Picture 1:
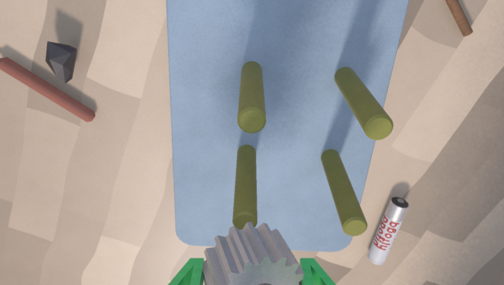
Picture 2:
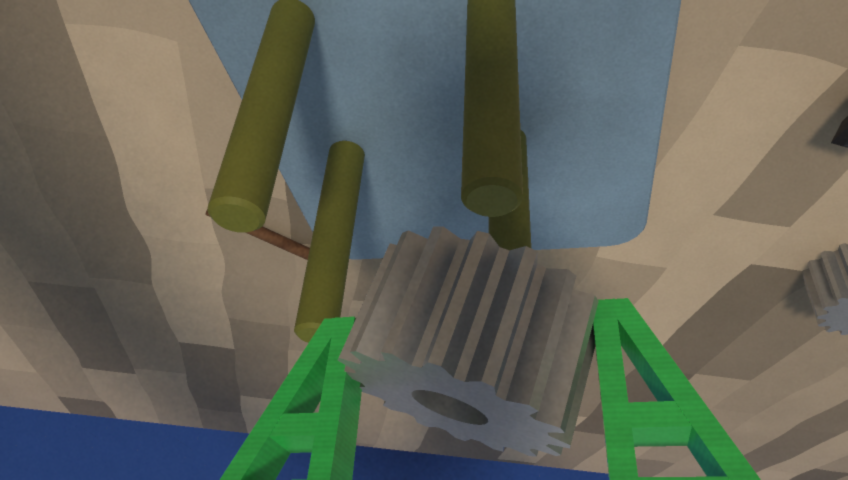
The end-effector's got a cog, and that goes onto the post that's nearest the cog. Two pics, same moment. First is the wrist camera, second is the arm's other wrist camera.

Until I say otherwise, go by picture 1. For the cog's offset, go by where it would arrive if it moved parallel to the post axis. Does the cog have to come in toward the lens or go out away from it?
in

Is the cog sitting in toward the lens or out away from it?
out

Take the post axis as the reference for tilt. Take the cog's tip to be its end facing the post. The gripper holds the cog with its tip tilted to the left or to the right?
The tip is tilted to the left.

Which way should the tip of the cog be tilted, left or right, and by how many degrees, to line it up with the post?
Right, 18 degrees

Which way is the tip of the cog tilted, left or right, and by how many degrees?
Left, 18 degrees

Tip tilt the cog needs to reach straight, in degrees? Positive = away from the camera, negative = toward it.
-3°

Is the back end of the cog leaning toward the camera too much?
Yes

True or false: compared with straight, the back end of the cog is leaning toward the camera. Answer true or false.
true
